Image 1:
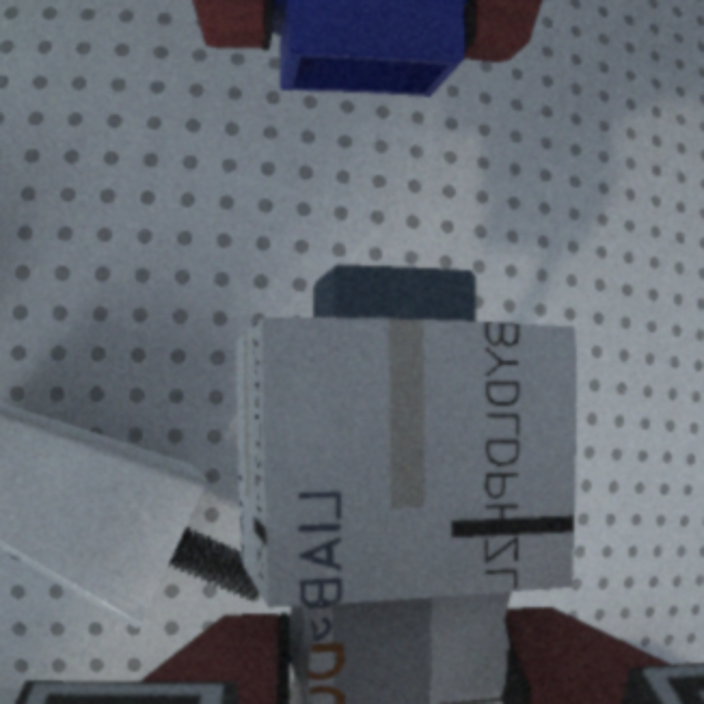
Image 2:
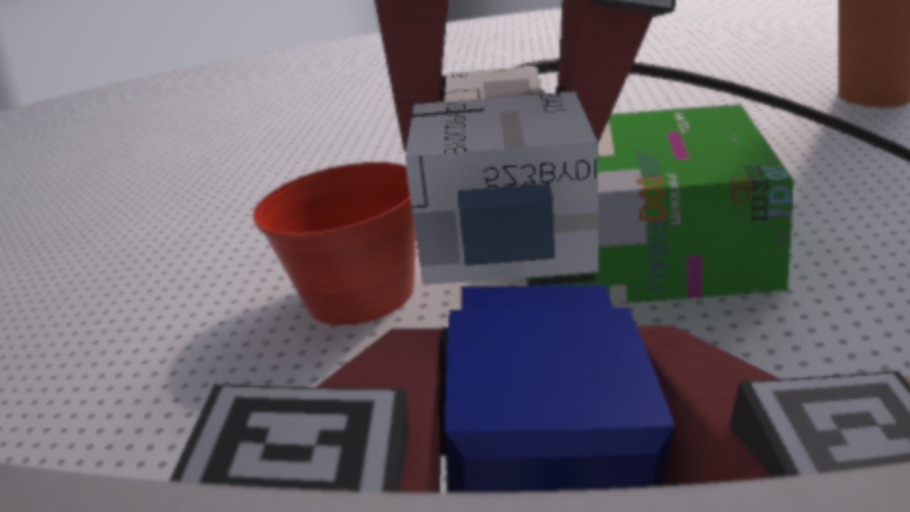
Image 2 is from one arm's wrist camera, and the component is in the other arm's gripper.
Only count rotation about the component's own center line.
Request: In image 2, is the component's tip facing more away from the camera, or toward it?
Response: Toward
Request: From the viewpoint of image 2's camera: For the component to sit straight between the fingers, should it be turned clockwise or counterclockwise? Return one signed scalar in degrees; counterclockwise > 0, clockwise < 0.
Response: -10.4
